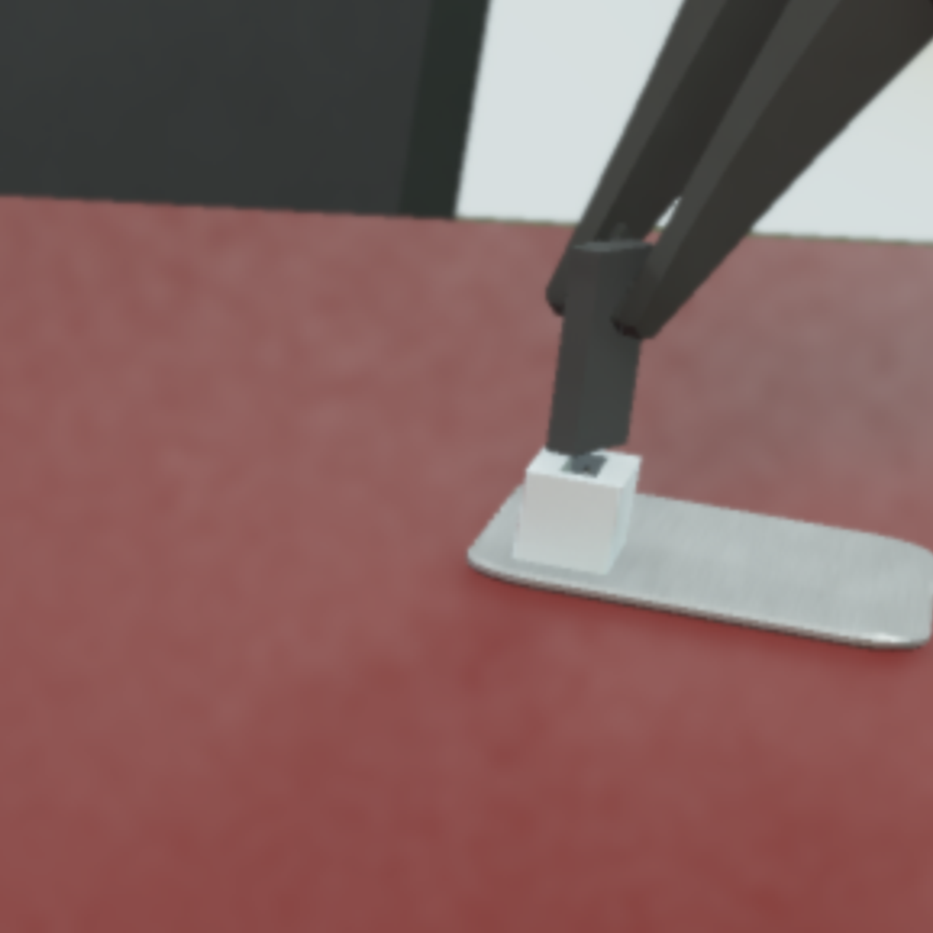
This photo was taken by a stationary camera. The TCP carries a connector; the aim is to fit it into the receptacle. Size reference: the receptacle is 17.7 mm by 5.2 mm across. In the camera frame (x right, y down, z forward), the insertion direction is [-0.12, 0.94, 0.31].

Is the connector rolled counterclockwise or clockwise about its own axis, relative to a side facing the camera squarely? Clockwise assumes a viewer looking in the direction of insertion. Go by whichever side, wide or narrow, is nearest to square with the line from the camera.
clockwise

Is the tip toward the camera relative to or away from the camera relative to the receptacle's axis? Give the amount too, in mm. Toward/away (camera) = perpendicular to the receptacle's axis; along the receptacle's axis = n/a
Unclear from this view: somewhere between 7 mm toward and 5 mm away. I'd look again from closer, or from another side.

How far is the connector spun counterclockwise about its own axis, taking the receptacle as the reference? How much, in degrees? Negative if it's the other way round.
-20

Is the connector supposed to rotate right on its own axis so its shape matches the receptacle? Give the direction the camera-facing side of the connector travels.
yes

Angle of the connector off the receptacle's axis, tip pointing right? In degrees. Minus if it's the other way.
2

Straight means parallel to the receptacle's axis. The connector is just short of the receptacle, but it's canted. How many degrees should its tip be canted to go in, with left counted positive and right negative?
+2°

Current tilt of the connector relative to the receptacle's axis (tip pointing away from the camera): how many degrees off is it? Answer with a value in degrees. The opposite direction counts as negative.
0

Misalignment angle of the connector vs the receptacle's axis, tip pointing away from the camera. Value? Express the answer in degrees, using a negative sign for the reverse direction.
0
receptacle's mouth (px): (584, 464)
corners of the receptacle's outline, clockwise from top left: (574, 450), (609, 457), (596, 477), (559, 471)
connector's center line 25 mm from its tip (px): (610, 274)
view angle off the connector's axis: 80°
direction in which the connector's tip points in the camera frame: [-0.08, 0.95, 0.30]
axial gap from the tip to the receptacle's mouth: 2 mm
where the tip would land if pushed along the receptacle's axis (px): (583, 463)
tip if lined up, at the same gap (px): (587, 448)
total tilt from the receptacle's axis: 2°
